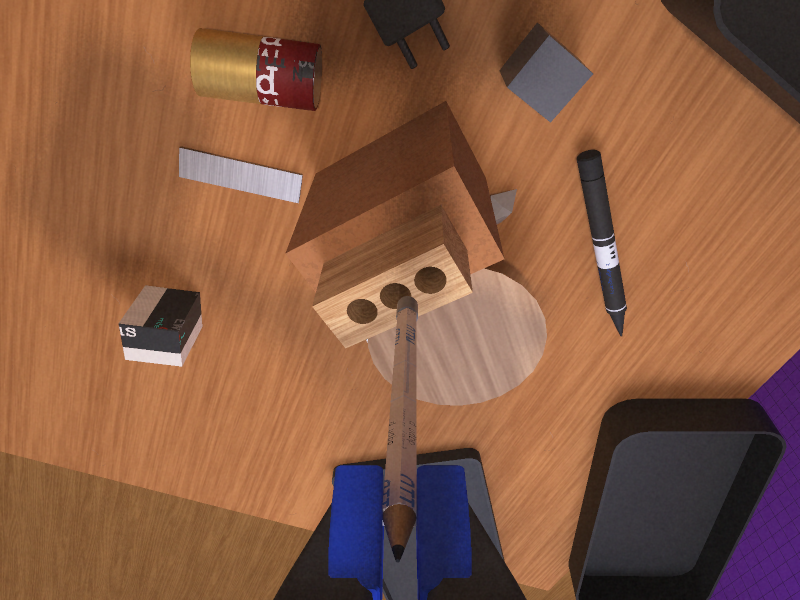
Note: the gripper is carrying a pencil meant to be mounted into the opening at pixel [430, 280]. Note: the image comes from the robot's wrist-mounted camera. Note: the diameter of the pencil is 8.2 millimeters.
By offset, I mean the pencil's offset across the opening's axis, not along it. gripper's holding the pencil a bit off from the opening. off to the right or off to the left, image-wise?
to the left
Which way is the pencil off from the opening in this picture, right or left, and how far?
Left, 9.1 mm
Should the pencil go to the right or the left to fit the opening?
It should go to the right.
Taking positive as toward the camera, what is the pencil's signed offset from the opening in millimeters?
-3.6 mm
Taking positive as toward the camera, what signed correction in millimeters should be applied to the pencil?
+3.6 mm
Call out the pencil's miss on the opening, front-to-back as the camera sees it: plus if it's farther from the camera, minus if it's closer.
+3.6 mm
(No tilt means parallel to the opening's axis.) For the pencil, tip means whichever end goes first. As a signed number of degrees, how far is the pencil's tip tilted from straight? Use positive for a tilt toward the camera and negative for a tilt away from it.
-13.0°
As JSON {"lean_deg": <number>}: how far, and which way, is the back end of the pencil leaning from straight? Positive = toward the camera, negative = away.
{"lean_deg": 13.0}
